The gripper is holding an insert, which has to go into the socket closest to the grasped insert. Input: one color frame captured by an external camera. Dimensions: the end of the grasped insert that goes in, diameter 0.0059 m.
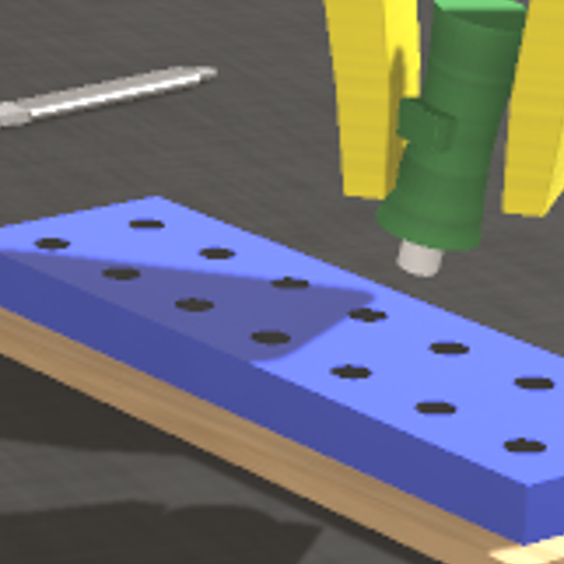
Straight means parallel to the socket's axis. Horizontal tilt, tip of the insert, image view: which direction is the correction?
Right

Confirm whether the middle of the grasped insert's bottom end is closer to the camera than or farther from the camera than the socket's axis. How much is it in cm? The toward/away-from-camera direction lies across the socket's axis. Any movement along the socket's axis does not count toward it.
0.1 cm farther
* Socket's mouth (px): [435, 408]
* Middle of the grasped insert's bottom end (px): [417, 267]
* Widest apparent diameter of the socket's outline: 44 px
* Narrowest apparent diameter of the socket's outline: 15 px
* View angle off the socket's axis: 70°
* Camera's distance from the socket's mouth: 53.8 cm
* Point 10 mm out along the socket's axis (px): [439, 342]
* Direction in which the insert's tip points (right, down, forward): [-0.20, 0.86, 0.47]
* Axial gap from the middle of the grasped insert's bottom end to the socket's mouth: 2.1 cm
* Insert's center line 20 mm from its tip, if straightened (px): [425, 130]
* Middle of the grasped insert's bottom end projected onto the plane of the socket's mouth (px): [408, 404]
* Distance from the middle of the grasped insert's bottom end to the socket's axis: 0.4 cm
